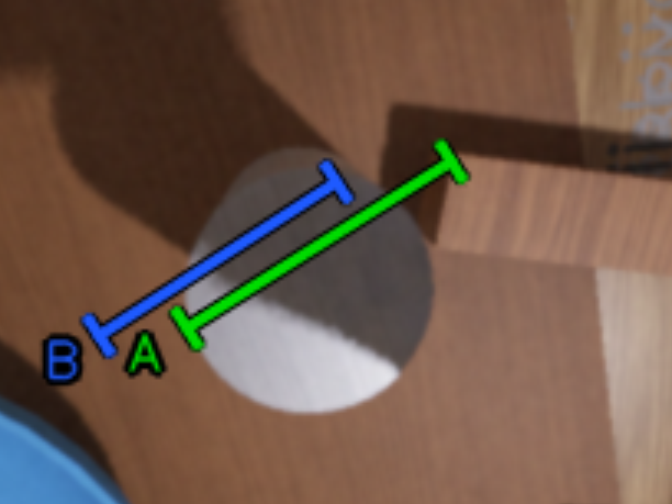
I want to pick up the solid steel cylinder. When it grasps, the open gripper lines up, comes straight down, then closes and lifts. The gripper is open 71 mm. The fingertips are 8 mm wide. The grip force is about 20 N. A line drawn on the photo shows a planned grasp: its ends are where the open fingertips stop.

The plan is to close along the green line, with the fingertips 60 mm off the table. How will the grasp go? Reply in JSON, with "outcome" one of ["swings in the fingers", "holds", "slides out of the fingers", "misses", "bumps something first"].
{"outcome": "holds"}
